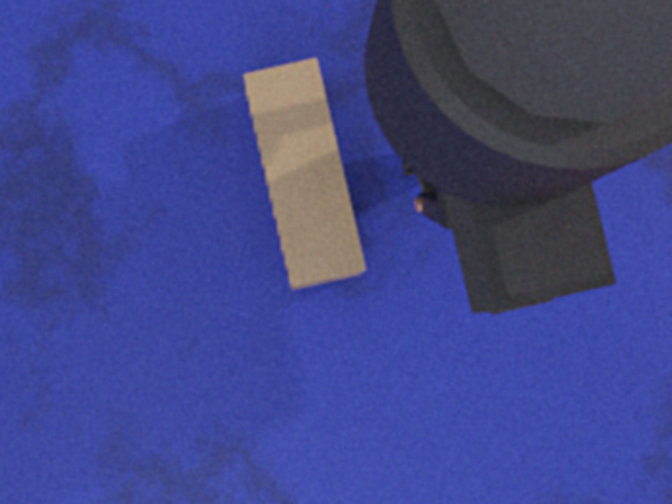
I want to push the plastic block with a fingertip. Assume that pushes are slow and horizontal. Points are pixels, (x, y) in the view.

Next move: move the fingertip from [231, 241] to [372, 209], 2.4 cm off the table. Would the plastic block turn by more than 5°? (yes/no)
yes
